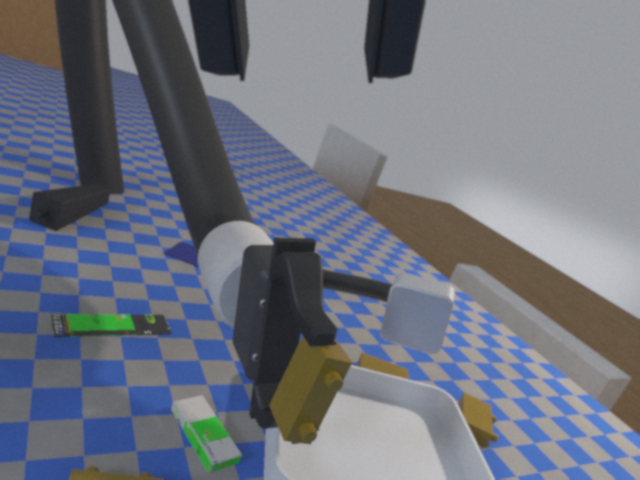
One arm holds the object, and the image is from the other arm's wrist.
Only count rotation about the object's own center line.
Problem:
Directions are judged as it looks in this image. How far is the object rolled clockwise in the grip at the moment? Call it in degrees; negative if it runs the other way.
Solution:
+16.4

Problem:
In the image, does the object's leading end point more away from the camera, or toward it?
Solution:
toward

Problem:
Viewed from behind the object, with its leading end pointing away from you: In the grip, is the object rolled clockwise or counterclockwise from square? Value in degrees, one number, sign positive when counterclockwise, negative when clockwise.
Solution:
+16.4
